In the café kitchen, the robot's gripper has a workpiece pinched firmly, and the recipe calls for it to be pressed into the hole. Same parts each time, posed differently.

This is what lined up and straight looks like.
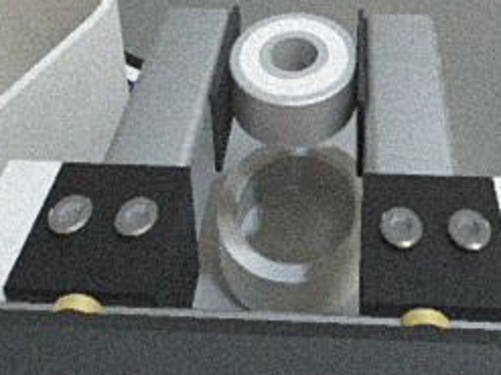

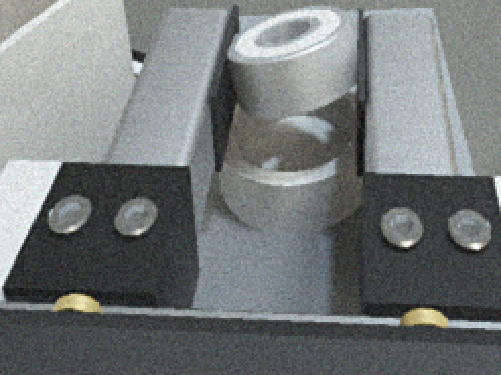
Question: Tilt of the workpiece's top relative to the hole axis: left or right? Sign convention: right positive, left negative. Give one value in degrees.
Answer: -9
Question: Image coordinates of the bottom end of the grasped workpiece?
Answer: (300,83)

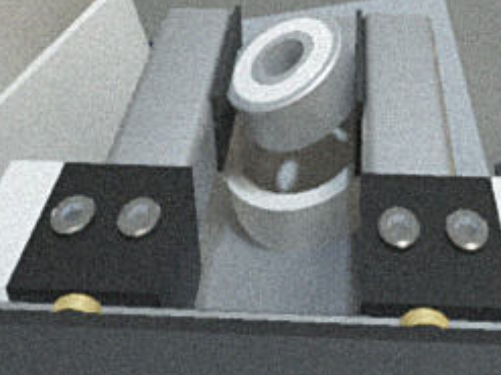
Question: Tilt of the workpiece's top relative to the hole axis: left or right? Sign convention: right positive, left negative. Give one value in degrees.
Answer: -12
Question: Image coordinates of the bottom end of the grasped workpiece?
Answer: (304,95)

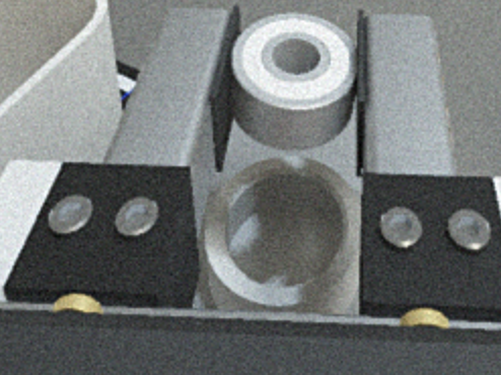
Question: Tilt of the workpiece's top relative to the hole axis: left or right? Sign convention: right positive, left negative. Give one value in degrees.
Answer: 5
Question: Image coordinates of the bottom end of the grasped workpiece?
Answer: (291,96)

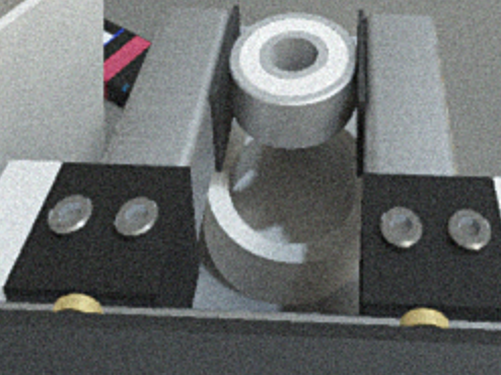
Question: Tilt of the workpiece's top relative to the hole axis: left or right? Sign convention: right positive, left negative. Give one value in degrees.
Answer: -7
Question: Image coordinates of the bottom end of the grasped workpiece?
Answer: (294,96)

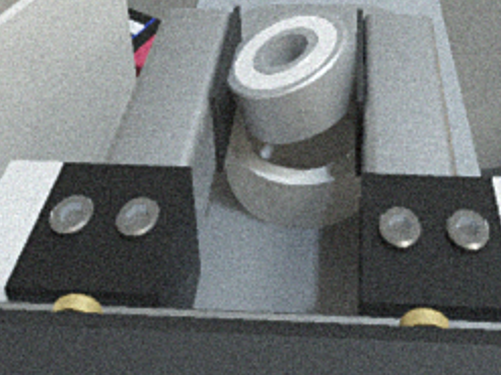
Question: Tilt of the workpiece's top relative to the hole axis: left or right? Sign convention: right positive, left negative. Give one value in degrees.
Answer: -19
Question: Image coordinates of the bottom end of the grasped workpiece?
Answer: (303,93)
